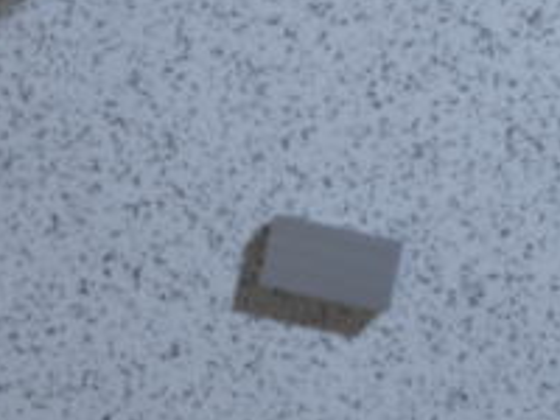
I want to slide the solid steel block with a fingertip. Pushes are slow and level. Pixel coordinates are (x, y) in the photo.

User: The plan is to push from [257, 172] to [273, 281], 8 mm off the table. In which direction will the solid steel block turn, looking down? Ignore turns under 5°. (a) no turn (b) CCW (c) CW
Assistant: b
